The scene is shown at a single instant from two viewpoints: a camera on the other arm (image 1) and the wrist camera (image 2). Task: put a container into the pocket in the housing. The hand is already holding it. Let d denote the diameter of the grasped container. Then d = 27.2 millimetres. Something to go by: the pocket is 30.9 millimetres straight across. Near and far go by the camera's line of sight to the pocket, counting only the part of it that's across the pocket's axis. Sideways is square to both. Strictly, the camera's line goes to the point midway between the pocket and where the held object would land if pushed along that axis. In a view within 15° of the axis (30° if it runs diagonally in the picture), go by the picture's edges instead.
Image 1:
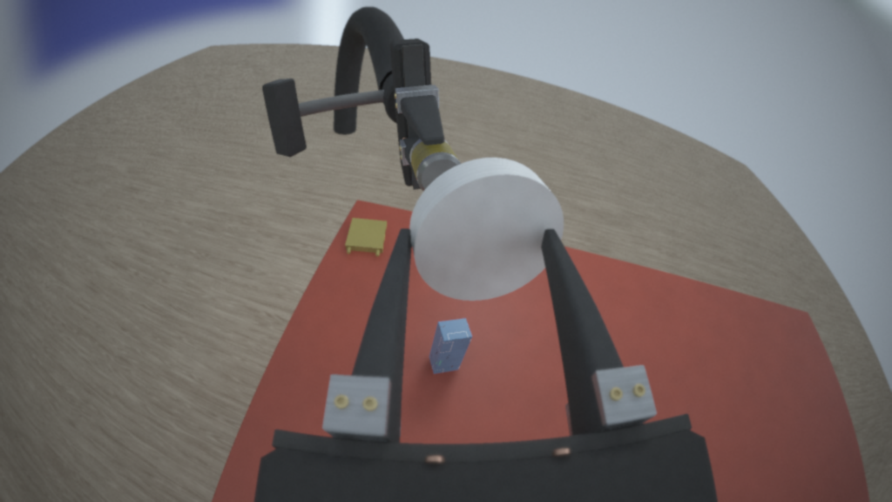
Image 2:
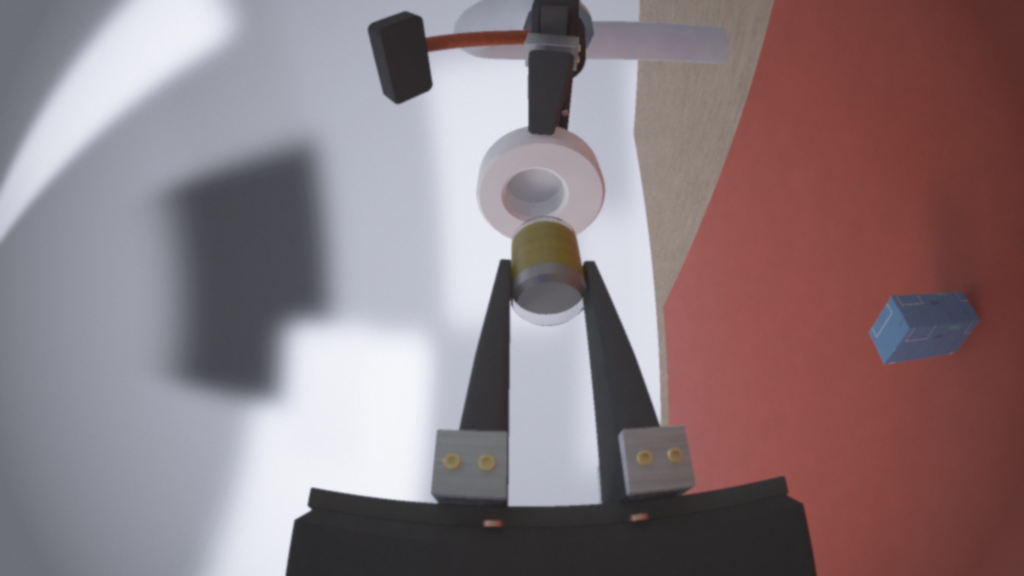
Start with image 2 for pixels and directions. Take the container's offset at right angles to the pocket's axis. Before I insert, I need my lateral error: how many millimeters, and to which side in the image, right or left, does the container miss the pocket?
2.6 mm, right
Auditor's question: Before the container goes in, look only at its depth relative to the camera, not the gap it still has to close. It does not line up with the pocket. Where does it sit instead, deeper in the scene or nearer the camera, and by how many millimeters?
Nearer the camera, 8.8 mm
